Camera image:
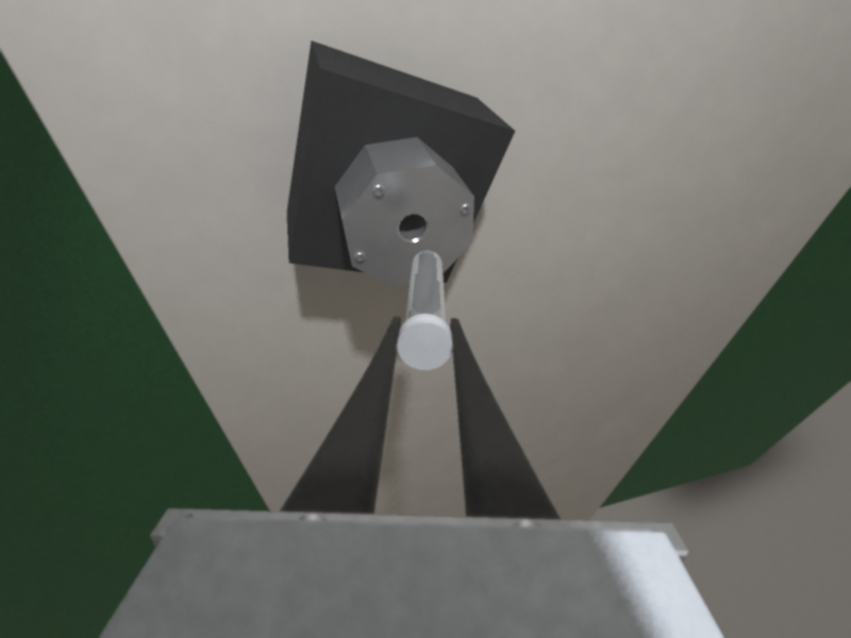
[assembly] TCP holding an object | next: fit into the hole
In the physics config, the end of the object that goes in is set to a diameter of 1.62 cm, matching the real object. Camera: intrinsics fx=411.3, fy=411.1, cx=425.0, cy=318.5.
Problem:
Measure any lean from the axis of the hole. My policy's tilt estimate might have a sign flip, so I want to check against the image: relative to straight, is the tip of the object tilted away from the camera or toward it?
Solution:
The tip is tilted away from the camera.
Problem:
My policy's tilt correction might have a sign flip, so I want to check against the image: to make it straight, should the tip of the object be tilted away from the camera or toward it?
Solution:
The tip should be tilted toward the camera.
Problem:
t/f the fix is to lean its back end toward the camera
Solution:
false
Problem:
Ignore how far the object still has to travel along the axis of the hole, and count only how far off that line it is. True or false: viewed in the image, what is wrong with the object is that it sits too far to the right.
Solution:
False
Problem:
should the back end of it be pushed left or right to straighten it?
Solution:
right
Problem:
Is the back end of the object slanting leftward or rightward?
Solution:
It slants leftward.
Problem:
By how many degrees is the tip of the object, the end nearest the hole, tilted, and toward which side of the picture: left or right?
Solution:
8° to the right
